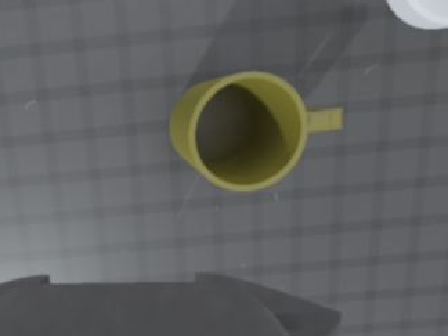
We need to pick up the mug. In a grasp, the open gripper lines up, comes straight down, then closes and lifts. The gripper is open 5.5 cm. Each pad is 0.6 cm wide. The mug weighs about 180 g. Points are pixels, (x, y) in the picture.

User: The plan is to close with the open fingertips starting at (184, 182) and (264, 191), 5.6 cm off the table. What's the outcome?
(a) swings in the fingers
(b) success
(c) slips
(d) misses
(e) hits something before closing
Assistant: c
